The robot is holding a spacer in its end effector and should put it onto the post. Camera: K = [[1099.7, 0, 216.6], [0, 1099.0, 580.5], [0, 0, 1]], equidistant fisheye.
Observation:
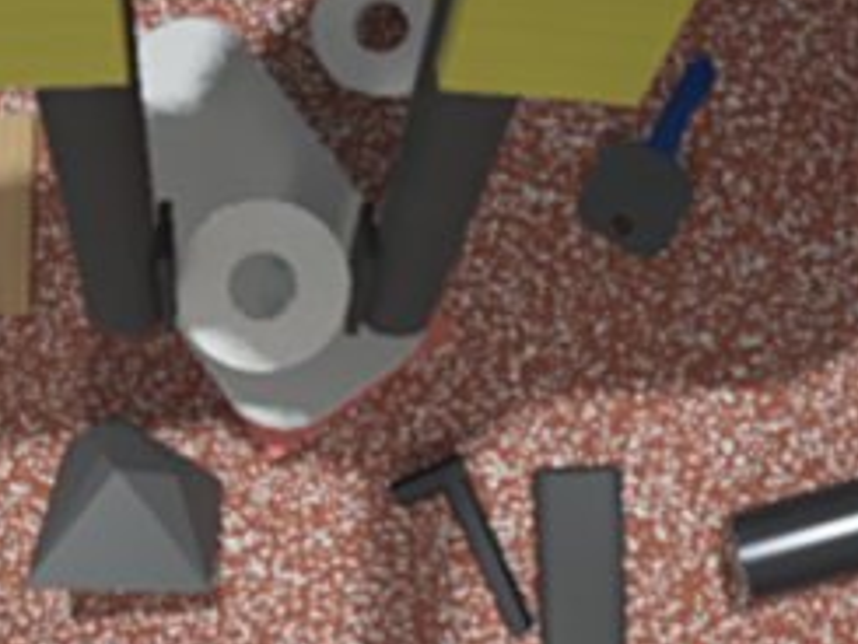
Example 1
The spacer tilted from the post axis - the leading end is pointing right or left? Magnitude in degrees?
Unclear from this view: somewhere between 30.0° left and 0.0°. A closer look or another angle would help.
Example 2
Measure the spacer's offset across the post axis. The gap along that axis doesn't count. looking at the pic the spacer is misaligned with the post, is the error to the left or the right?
to the left
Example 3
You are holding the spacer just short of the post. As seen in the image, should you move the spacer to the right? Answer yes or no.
Yes
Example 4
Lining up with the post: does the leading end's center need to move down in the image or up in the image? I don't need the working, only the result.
Down
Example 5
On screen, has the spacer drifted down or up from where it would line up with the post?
Up
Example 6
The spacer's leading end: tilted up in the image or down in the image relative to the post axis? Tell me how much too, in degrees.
Hard to tell from this view: somewhere between 20.0° up and 10.0° down. I'd look again from closer, or from another side.
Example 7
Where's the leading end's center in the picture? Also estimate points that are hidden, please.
(261, 282)
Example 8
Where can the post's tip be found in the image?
(289, 296)
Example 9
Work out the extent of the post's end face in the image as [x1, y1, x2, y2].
[257, 265, 320, 327]
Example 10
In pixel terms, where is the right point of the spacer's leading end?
(346, 281)
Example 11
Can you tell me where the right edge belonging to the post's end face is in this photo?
(320, 296)
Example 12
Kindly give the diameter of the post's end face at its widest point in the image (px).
63 px
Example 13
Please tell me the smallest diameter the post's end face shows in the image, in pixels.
62 px
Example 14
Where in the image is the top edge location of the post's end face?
(289, 265)
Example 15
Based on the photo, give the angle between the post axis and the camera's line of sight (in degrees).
6.4°
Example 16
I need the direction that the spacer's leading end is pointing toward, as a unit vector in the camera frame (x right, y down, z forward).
[0.00, -0.39, 0.92]
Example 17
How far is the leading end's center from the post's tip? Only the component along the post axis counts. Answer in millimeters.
Unclear from nearly end-on: about 3 to 23 mm. A side view would help.
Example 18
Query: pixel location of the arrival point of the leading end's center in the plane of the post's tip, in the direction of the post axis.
(265, 286)
